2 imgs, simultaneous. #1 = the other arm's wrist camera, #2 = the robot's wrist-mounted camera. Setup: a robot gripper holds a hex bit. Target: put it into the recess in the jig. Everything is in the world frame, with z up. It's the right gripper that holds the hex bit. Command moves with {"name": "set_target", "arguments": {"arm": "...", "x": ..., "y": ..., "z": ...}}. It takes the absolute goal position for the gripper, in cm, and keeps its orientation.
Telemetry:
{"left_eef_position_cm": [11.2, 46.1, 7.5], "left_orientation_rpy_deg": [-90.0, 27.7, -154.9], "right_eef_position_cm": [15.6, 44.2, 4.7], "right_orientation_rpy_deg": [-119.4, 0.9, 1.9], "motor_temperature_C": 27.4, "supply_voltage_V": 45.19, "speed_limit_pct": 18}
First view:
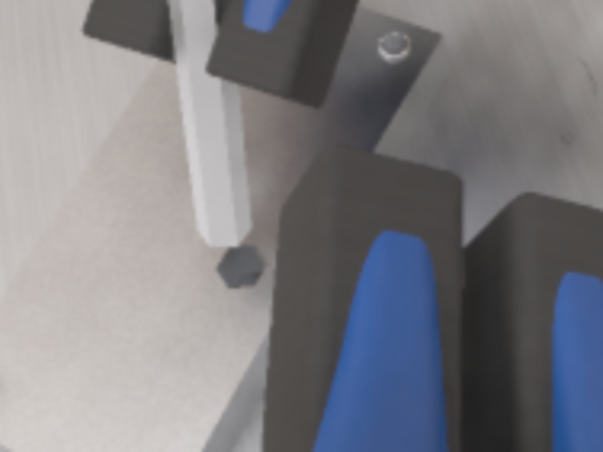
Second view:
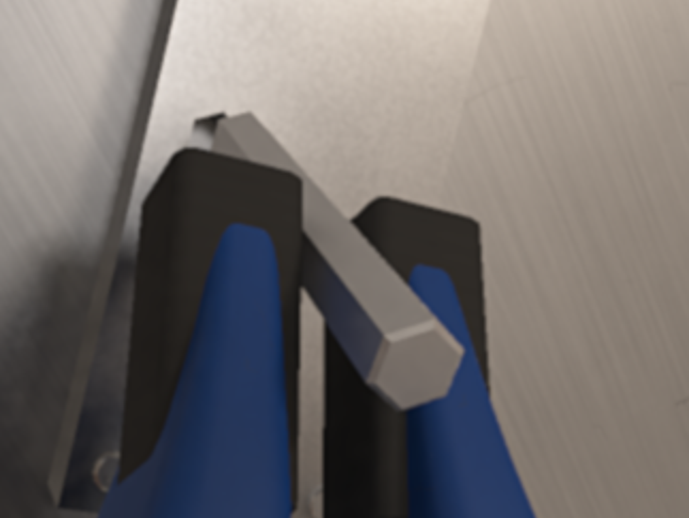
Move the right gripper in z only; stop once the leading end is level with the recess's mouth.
{"name": "set_target", "arguments": {"arm": "right", "x": 15.6, "y": 44.2, "z": 3.7}}
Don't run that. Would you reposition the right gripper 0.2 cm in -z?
{"name": "set_target", "arguments": {"arm": "right", "x": 15.6, "y": 44.2, "z": 4.5}}
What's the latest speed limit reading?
18%
